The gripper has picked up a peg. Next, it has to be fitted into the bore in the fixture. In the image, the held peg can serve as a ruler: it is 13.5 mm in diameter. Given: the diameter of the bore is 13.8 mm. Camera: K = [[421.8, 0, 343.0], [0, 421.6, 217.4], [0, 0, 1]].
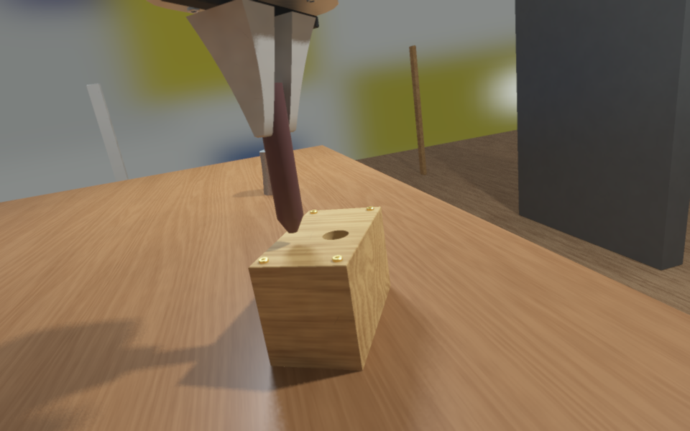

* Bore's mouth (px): [335, 234]
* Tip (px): [293, 232]
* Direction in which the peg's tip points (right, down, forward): [0.14, 0.96, 0.23]
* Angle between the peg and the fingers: 0°
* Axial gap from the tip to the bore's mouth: 5.7 mm
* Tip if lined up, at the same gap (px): [333, 224]
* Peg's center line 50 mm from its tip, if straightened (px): [274, 132]
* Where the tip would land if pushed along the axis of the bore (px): [295, 242]

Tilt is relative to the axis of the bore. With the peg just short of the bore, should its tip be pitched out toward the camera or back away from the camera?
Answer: Back away from the camera

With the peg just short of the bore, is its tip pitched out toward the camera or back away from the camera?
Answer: Out toward the camera

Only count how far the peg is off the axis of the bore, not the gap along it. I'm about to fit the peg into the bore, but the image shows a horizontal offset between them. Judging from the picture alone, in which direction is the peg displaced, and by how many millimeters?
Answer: Left, 21.1 mm.

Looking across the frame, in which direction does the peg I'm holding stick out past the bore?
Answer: To the left.
